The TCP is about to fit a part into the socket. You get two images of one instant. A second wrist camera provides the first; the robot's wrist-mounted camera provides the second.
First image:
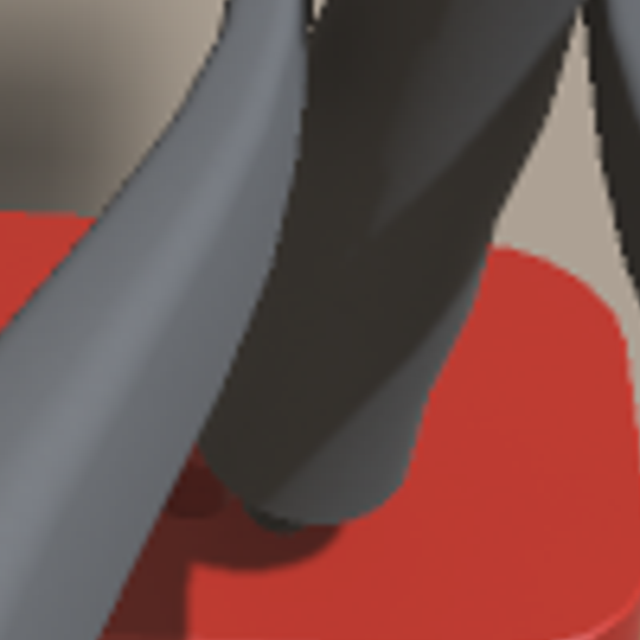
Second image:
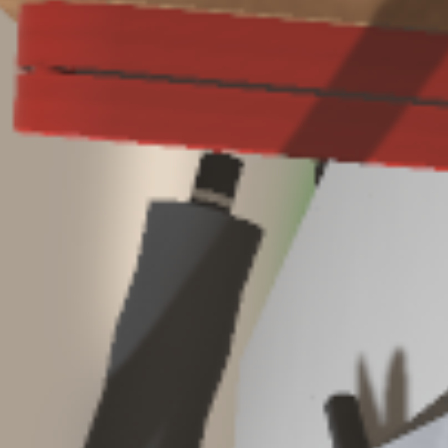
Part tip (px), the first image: (278, 503)
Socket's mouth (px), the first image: (191, 491)
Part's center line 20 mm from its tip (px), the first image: (346, 311)
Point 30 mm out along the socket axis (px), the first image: (209, 127)
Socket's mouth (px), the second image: (271, 154)
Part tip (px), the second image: (223, 157)
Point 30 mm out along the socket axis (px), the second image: (243, 382)
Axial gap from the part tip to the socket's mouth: 0.8 mm
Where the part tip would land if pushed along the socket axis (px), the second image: (224, 150)
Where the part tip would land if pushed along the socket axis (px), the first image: (277, 512)

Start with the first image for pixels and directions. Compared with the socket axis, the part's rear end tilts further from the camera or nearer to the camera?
Nearer

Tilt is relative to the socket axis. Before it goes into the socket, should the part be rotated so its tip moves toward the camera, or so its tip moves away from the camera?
It should be rotated so its tip moves toward the camera.

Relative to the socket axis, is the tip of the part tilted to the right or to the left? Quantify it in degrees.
9.9 degrees left

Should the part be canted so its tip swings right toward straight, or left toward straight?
Right

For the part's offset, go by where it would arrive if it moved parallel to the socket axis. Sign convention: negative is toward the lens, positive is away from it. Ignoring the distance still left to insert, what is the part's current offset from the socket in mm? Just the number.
-1.8

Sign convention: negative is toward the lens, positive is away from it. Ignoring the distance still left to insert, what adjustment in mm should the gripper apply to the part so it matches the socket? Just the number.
1.8

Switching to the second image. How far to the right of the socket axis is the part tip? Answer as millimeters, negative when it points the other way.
-6.0

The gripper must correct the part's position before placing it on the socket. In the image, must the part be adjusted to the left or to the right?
To the right
